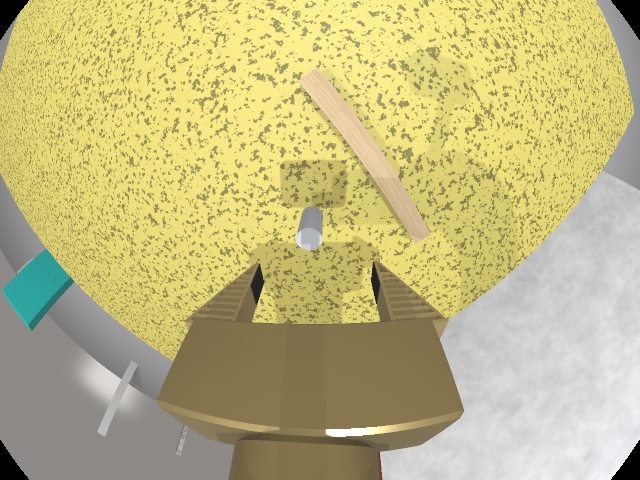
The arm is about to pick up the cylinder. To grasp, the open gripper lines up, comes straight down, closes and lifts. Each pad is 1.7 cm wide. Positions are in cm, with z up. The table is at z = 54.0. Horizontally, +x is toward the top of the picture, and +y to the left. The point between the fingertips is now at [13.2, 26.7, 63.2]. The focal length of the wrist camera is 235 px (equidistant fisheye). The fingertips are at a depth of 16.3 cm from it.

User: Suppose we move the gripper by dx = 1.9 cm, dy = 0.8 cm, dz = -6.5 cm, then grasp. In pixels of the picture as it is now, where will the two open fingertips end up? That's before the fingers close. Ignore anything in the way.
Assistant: [267, 212] and [353, 209]

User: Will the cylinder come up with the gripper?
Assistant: No
